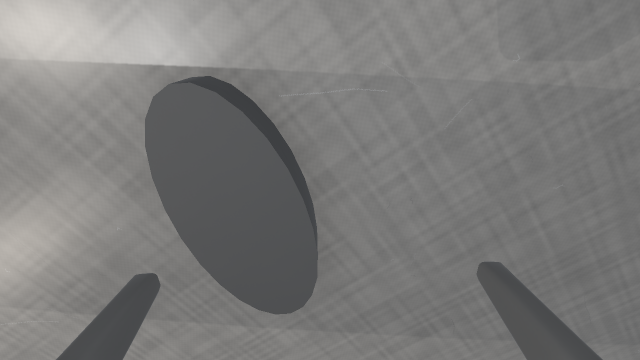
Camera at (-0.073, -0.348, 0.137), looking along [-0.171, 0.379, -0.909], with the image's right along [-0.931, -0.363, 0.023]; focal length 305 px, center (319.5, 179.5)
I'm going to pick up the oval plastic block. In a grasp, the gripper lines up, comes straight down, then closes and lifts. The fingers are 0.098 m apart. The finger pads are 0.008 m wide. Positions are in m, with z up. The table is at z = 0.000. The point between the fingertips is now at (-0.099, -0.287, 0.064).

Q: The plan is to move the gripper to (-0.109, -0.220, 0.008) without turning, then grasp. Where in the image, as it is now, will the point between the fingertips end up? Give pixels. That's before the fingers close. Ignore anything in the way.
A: (290, 297)

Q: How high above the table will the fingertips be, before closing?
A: 0.008 m

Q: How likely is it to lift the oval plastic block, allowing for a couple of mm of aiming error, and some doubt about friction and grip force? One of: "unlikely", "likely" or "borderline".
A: unlikely

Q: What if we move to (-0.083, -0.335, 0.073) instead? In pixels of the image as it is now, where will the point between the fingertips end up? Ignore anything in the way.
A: (332, 121)
